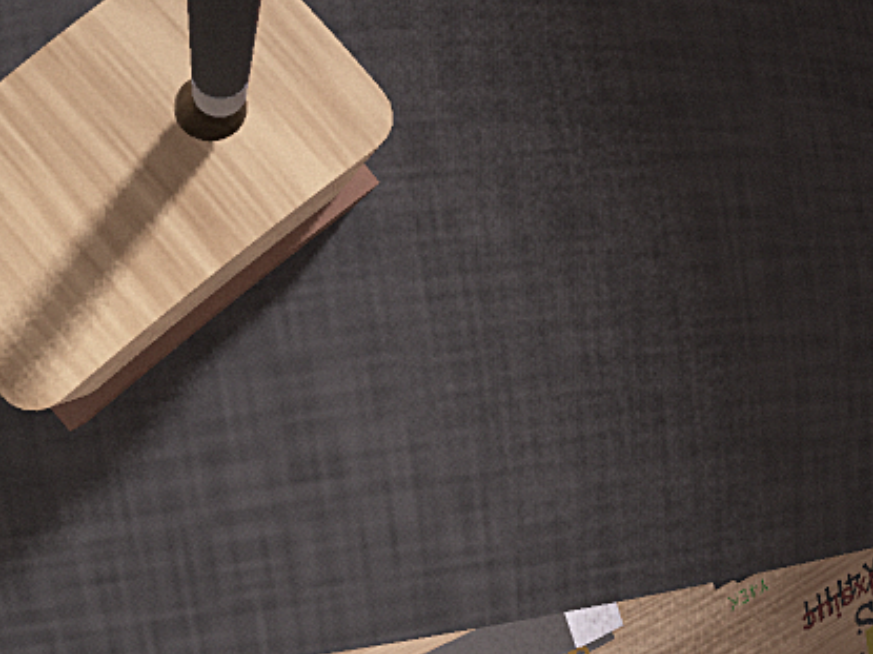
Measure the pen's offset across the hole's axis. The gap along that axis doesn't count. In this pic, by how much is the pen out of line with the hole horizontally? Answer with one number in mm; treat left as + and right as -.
-1 mm
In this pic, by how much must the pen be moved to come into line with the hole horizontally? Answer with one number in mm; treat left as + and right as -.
+1 mm
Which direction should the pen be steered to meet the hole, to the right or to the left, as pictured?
It should be steered to the left.
